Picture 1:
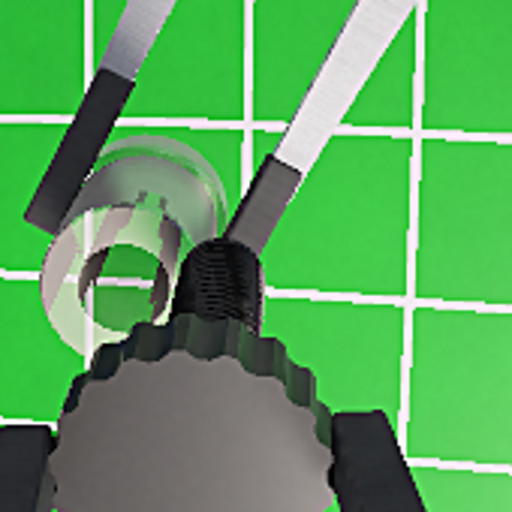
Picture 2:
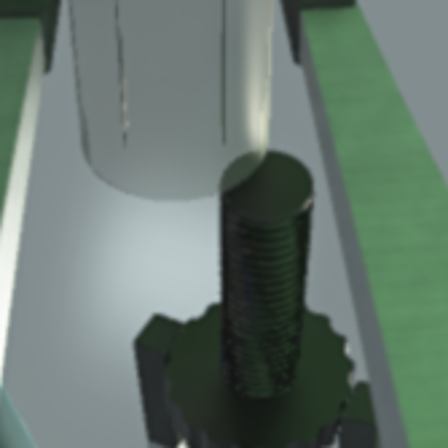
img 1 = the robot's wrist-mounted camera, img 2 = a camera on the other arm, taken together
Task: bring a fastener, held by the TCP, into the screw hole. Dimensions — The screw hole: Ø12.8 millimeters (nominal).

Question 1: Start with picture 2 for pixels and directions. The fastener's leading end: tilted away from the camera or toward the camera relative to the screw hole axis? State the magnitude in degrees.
5 degrees toward
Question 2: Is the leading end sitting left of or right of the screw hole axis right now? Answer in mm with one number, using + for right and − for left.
11.5
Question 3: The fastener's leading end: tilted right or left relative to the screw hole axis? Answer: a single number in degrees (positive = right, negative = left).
0
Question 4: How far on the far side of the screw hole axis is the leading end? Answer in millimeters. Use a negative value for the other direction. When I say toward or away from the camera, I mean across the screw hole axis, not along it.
-7.6
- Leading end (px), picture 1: [222, 276]
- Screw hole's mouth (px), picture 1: [123, 288]
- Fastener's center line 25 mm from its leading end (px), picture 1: [209, 358]
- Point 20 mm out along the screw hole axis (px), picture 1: [107, 339]
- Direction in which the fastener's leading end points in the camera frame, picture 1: [0.05, -0.42, 0.91]
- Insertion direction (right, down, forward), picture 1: [0.01, -0.34, 0.94]
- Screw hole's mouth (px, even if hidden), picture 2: [174, 137]
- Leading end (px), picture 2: [267, 182]
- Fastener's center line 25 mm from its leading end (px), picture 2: [262, 298]
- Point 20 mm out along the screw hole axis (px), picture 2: [178, 244]
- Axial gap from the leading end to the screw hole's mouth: 0.6 mm
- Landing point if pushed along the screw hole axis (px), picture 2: [267, 179]
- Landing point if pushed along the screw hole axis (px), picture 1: [222, 275]
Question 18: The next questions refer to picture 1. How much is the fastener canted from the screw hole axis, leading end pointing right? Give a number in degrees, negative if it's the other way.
1
